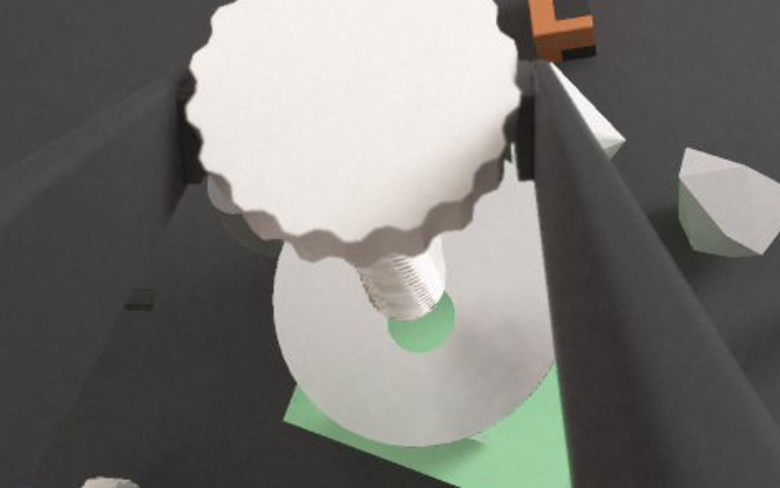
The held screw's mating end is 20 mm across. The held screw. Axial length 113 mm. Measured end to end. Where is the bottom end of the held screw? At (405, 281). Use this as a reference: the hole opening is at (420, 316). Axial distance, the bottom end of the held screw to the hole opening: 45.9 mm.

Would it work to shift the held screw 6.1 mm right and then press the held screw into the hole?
Not yet. That move goes the wrong way. Tilt the held screw's tail end 9° left and 2° down in the image, pivoting on its leading end. Shift the held screw 6.1 mm left. Then slide it straight in.
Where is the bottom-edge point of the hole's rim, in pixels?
(419, 353)
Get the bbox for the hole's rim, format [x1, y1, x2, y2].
[386, 281, 455, 353]
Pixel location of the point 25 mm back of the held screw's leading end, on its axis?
(397, 252)
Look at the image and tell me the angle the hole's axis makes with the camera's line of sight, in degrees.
16
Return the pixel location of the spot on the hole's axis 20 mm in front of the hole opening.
(404, 303)
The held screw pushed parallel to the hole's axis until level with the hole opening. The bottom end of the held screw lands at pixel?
(441, 316)
